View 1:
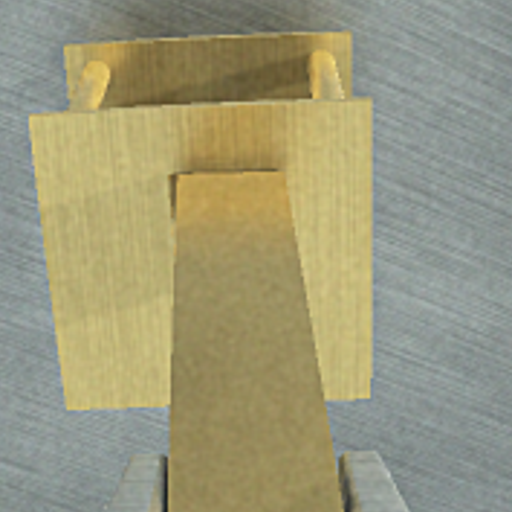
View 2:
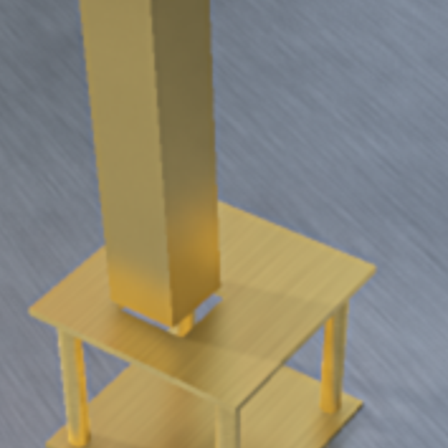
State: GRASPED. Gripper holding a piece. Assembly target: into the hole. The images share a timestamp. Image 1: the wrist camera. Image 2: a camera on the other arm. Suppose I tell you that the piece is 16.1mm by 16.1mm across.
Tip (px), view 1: (231, 221)
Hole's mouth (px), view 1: (224, 221)
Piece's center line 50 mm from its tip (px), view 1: (243, 393)
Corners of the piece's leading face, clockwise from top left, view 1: (177, 174), (284, 171), (284, 267), (181, 270)
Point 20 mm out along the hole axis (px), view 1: (222, 278)
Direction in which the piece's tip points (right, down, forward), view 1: [-0.05, -0.54, 0.84]
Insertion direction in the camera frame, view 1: [-0.02, -0.54, 0.84]
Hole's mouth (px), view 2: (172, 300)
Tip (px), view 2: (166, 293)
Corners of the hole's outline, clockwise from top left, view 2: (116, 307), (163, 265), (228, 294), (181, 337)
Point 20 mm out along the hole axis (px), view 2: (169, 221)
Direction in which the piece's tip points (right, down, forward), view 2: [0.05, 0.68, 0.73]
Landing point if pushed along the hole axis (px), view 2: (166, 300)
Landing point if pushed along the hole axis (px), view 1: (231, 217)
